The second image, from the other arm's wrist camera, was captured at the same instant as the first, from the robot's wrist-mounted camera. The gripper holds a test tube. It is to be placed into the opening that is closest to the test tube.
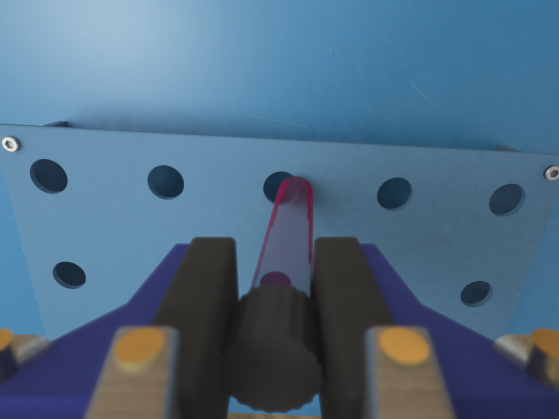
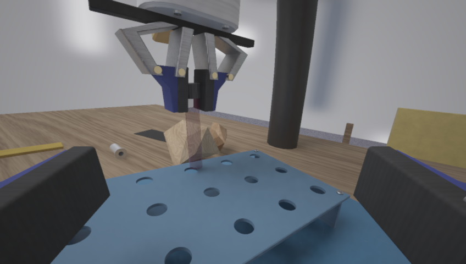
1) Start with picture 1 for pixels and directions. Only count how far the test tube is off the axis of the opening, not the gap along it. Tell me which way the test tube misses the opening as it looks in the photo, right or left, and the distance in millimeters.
Right, 4.5 millimeters
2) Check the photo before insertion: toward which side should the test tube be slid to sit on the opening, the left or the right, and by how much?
The left, 4.5 mm
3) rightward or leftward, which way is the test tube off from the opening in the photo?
rightward
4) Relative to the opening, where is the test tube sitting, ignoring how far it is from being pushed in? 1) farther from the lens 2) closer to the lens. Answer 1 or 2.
1
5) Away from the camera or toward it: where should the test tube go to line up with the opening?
Toward it
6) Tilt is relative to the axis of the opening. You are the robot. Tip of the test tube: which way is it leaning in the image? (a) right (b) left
a
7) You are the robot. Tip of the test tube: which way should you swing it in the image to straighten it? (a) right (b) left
b
